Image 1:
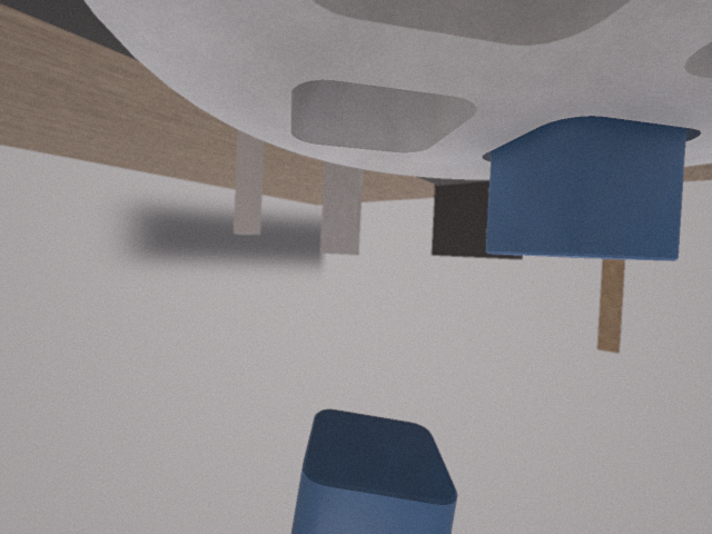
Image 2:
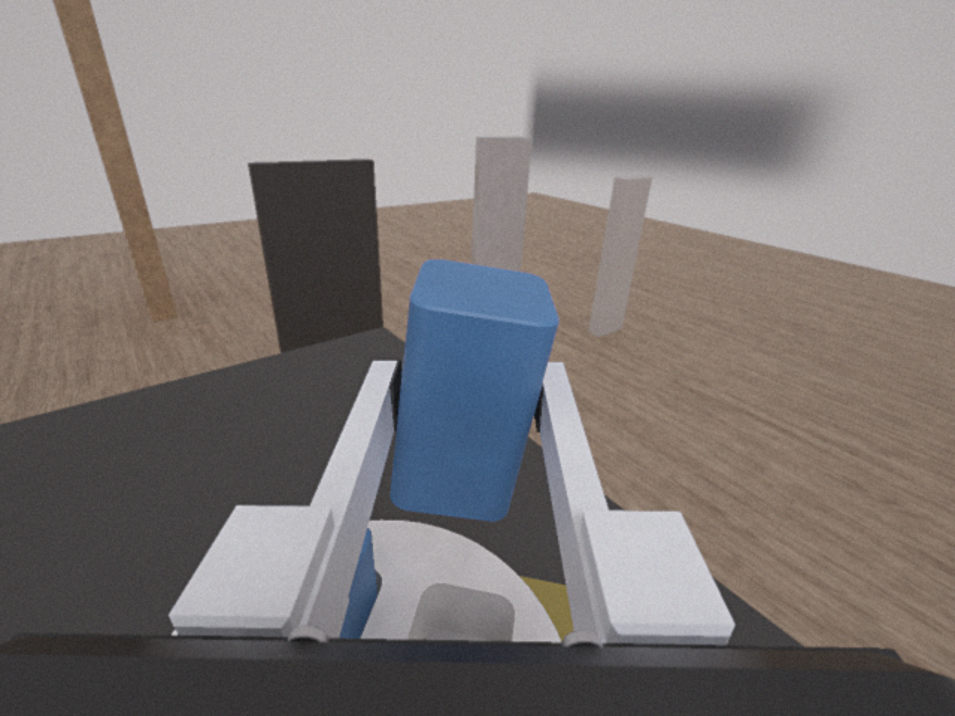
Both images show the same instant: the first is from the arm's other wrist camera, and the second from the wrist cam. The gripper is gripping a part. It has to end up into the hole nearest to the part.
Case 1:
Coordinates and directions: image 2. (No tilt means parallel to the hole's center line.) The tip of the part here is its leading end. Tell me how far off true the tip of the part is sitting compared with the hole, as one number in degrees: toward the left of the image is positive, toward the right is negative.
7°

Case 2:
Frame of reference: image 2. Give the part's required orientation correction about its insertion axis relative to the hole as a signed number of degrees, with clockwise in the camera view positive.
10°

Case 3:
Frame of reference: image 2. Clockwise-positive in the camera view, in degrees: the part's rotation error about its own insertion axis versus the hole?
-10°

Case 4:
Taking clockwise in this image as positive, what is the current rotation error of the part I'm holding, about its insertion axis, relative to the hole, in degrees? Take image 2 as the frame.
-10°

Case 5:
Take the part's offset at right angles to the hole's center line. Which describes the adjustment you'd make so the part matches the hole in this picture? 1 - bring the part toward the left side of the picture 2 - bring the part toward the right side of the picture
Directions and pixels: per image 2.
2

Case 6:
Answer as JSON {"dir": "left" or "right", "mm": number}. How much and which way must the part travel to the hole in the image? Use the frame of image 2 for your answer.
{"dir": "right", "mm": 5.4}

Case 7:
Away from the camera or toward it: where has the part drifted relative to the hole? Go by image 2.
Away from it
